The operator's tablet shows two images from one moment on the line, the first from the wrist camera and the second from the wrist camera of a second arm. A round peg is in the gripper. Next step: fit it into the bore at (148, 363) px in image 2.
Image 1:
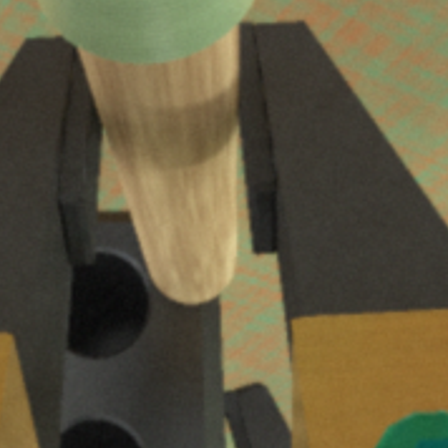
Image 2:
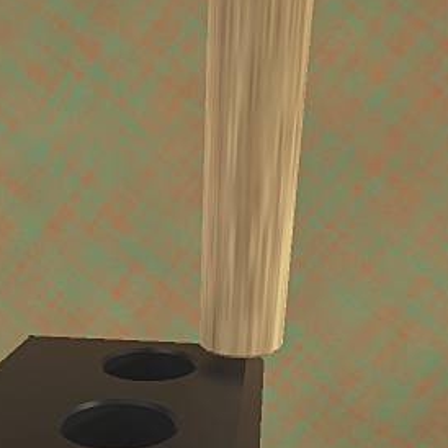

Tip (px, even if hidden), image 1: x=191, y=258
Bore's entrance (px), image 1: x=97, y=301
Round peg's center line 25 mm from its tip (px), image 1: x=183, y=199
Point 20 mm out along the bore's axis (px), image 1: x=79, y=256
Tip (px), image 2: x=240, y=345
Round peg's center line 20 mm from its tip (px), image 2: x=248, y=190
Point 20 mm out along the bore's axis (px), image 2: x=150, y=209
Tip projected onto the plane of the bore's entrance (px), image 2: x=239, y=357
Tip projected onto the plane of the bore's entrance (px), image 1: x=192, y=262
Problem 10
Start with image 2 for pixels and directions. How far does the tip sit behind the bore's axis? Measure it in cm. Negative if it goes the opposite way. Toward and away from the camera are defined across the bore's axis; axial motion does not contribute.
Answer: 0.35
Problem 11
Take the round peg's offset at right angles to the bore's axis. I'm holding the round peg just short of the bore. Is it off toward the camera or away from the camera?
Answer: It's off away from the camera.
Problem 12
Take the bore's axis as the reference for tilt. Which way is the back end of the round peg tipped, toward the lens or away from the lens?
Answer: Toward the lens
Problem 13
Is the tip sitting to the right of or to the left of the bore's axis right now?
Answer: Right
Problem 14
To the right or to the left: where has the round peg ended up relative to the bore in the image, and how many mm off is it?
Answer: To the right, 12.2 mm
